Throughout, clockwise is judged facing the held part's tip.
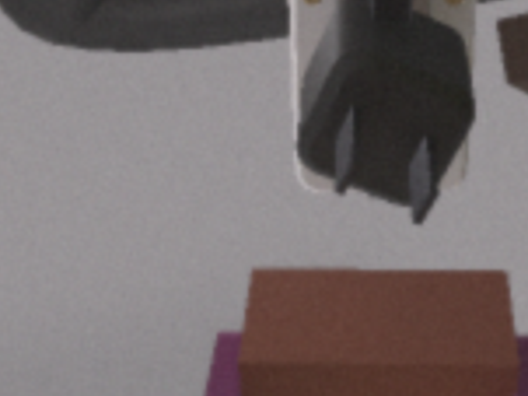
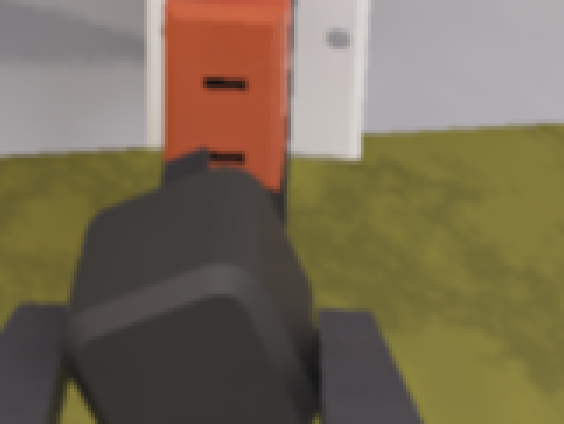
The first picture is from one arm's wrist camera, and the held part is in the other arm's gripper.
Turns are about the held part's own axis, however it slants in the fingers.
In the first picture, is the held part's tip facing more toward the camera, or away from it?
Toward
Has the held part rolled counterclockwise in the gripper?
No
